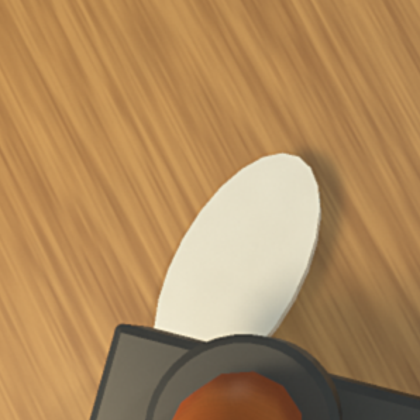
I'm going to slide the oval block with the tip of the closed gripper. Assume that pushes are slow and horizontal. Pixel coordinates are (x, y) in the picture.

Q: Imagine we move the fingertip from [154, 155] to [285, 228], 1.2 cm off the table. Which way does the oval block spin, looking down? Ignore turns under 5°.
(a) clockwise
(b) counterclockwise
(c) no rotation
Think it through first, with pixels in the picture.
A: In the picture, it goes mostly right.
The center of mass is at [240, 270].
The push's line passes above the center of mass.
Pushing right, above the center of mass, turns it clockwise.
Answer: a
